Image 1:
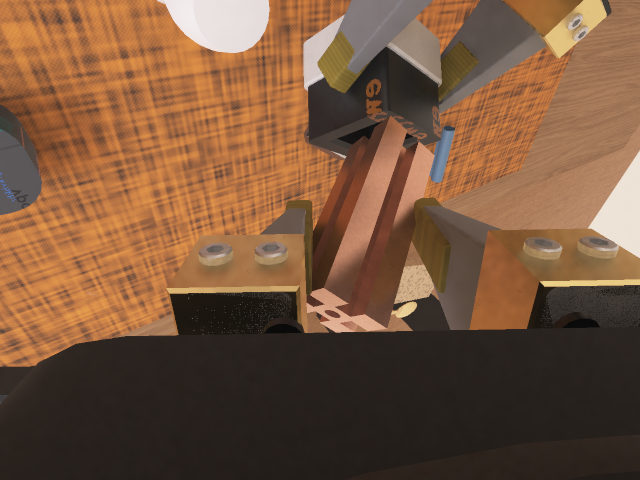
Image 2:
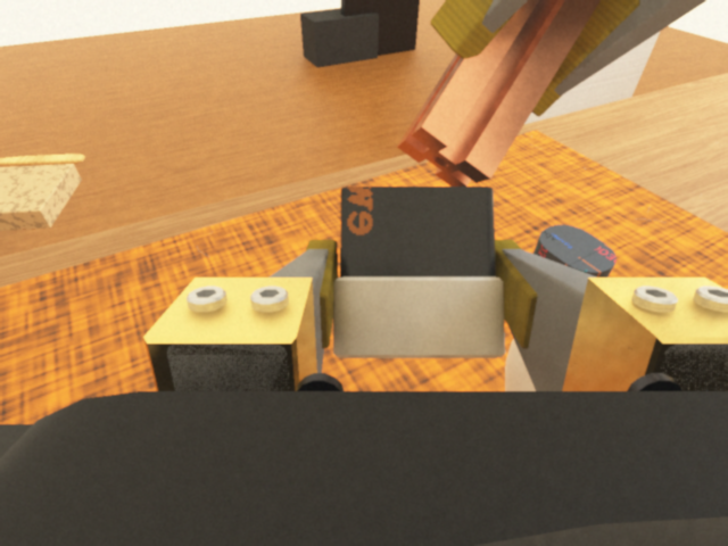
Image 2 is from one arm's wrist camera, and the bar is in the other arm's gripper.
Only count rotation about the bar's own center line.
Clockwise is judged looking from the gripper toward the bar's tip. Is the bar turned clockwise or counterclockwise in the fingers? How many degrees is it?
35° clockwise
